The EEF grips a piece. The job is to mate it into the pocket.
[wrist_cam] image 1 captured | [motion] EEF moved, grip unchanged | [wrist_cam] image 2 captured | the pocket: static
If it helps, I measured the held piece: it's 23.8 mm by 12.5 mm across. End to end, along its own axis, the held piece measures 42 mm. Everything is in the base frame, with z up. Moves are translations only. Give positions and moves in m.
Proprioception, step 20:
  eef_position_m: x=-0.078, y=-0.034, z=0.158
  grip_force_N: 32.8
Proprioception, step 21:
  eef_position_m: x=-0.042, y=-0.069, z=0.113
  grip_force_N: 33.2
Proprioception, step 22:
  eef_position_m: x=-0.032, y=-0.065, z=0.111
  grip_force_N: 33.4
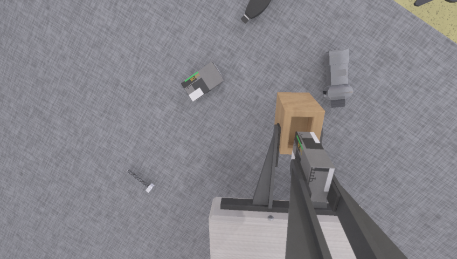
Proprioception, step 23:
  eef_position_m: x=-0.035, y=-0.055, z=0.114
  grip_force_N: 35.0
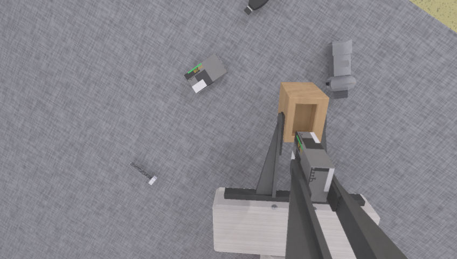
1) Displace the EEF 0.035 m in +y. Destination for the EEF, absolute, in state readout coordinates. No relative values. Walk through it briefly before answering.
Now at x=-0.035, y=-0.055, z=0.114
Move by x=0.000, y=0.035, z=0.000
x: -0.035 + 0.000 = -0.035
y: -0.055 + 0.035 = -0.020
z: 0.114 + 0.000 = 0.114
So: x=-0.035, y=-0.020, z=0.114
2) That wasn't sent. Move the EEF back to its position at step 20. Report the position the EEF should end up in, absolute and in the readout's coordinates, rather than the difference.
x=-0.078, y=-0.034, z=0.158
